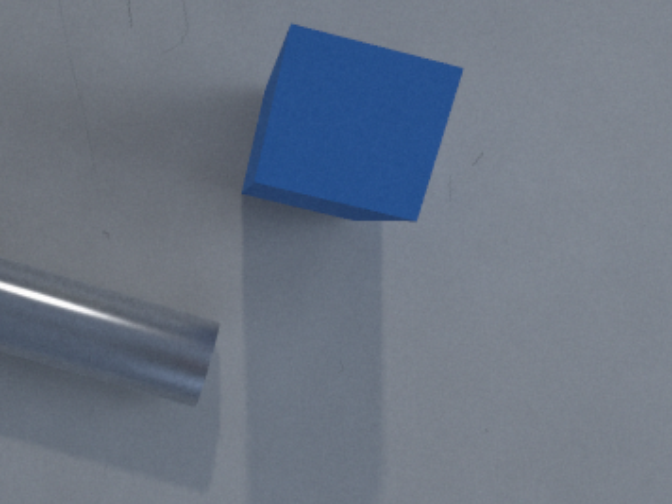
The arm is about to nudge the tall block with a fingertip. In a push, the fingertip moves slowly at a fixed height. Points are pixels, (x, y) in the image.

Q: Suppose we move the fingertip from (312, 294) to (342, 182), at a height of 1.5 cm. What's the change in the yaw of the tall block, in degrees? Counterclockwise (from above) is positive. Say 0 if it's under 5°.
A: 20
